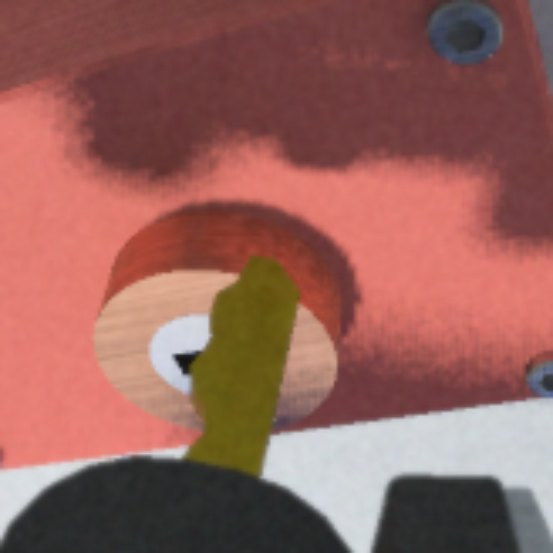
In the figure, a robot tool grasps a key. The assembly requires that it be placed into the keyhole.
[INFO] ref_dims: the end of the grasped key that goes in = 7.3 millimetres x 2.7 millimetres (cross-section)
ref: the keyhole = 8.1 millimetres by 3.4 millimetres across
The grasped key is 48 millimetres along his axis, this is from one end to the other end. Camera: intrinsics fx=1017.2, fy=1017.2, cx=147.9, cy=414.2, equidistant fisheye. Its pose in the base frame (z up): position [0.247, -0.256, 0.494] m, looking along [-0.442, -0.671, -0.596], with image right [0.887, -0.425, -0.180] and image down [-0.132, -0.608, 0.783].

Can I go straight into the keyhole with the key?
Not yet. Swing the key's rear end 3.5 degrees right and 6.4 degrees to the near side, pivoting on its leading end. Twist it 26.0 degrees counterclockwise, as seen from its rear end. Shift the key 3 mm left and 18 mm to the far side. Then guide it straight in.

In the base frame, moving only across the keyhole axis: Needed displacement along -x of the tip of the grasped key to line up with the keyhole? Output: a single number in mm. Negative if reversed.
11

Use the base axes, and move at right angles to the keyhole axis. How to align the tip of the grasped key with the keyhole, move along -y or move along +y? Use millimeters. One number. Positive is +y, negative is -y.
-14

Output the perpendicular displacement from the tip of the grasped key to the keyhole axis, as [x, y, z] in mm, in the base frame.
[-11.2, -14.3, 0.0]
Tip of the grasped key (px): (262, 266)
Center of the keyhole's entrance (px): (213, 359)
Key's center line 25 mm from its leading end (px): (199, 525)
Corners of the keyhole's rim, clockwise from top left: (171, 355), (244, 342), (256, 364), (184, 375)
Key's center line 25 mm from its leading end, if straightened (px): (223, 511)
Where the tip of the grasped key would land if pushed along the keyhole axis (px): (267, 236)
